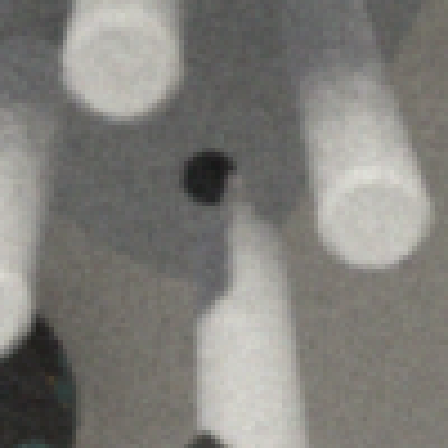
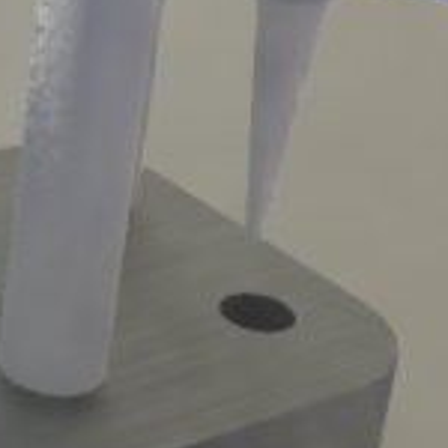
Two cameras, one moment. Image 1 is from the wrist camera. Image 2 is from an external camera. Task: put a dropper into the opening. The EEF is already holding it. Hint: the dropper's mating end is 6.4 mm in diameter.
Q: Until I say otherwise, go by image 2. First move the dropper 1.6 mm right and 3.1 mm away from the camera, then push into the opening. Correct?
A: Not yet. That move goes the wrong way. Move the dropper 1.6 mm right and 3.1 mm toward the camera. Then push it straight in.
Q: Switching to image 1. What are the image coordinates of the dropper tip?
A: (233, 177)
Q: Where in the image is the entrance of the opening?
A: (209, 178)
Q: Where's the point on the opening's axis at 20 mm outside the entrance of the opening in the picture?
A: (212, 234)
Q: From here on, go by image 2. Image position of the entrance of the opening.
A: (257, 312)
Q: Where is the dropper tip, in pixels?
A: (251, 239)
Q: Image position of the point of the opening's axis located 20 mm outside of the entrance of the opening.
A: (289, 122)
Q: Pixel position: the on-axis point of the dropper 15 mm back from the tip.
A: (275, 96)
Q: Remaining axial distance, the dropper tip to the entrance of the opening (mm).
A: 6.0 mm
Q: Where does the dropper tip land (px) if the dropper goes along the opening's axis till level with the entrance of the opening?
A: (242, 293)
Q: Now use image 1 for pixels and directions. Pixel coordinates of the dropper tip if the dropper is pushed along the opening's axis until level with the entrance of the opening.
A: (232, 161)
